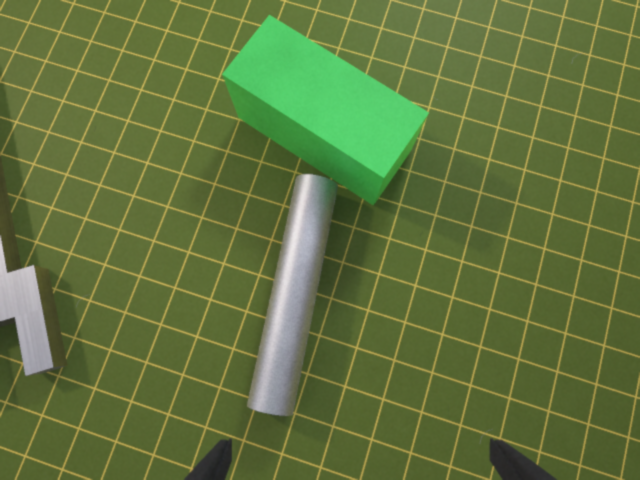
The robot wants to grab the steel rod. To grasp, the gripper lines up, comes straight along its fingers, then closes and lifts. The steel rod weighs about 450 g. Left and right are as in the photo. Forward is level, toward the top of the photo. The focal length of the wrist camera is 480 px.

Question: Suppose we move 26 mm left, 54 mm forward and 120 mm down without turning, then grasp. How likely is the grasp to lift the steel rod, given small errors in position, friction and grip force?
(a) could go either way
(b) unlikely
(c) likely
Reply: a
